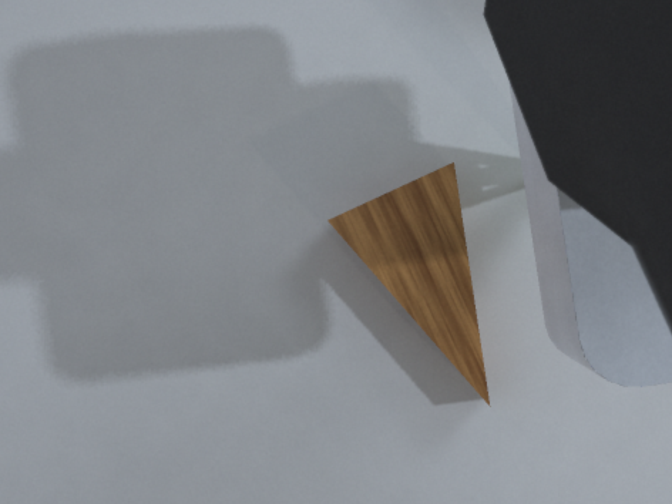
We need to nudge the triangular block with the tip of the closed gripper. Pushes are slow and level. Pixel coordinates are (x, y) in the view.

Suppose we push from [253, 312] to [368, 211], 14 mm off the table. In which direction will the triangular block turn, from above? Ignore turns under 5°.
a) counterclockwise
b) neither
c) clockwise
c
